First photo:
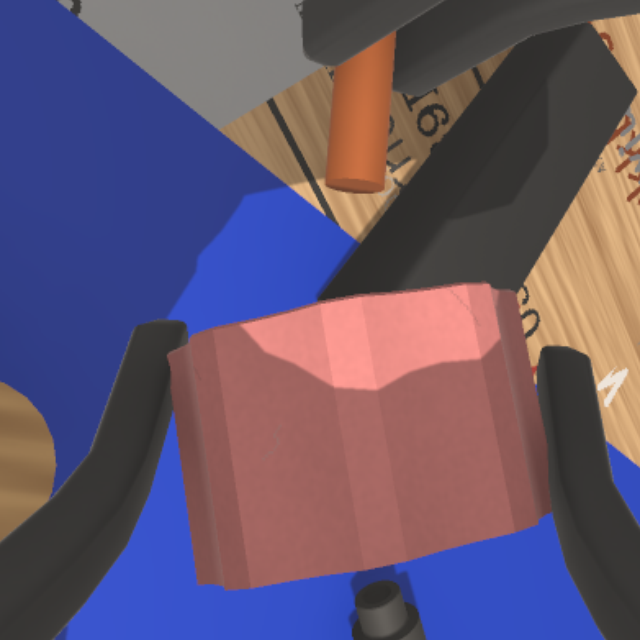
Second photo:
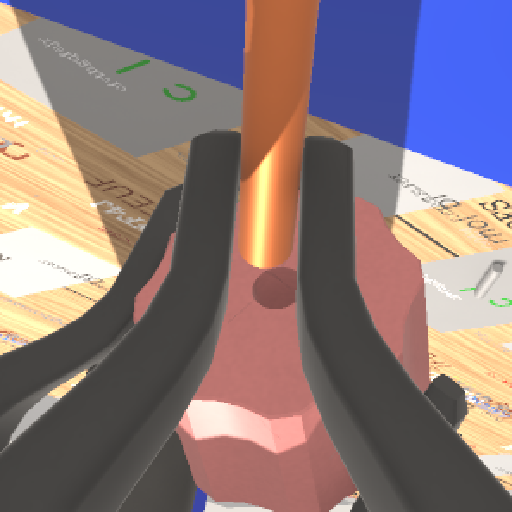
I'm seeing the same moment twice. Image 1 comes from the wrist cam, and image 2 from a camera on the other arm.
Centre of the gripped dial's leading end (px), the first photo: [344, 322]
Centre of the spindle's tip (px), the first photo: [354, 186]
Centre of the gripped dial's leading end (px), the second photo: [278, 287]
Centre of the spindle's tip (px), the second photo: [265, 243]
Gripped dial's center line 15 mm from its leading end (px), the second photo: [293, 362]
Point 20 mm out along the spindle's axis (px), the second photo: [259, 330]
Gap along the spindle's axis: 13.4 mm
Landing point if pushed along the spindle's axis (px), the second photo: [284, 226]
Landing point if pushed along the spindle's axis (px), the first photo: [354, 193]
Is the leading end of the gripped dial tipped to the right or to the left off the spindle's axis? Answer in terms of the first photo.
Left
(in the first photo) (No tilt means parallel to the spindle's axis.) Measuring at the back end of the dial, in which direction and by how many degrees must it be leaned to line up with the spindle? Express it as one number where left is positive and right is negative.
+14°
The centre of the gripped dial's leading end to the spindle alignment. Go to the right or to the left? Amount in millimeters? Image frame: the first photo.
0.1 mm left
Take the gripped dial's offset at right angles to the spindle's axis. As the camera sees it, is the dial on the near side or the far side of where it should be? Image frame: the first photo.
the far side
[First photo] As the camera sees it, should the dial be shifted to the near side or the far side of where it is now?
the near side
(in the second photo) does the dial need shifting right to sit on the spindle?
no
